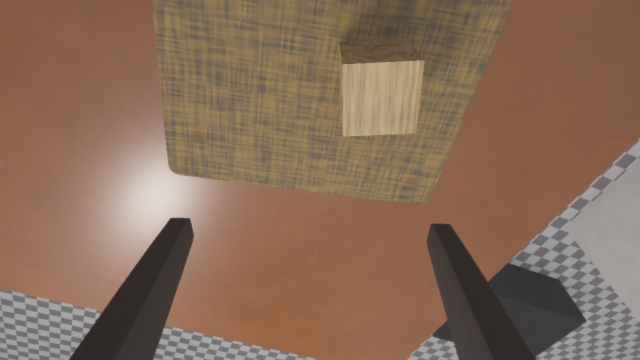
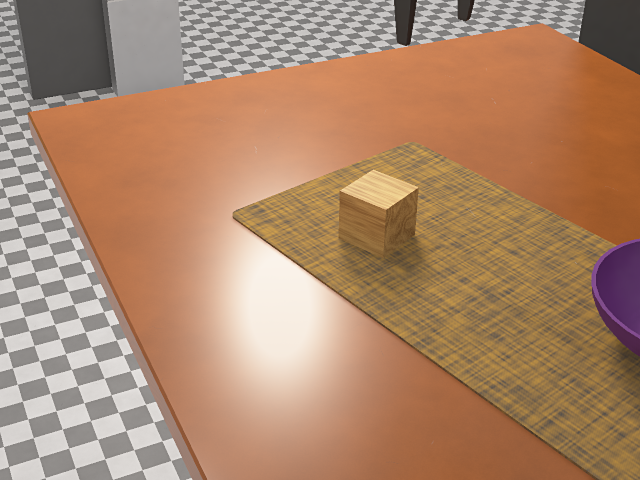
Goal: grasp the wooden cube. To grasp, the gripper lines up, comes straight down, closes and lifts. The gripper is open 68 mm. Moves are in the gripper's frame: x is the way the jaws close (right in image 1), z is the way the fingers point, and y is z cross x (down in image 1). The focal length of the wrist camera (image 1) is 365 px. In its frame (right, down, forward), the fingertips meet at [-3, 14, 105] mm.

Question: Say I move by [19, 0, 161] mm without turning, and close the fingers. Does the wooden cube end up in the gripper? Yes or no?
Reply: No

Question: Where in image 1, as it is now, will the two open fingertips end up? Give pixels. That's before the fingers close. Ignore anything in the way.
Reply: [292, 56] and [397, 59]

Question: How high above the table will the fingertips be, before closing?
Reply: 8 mm
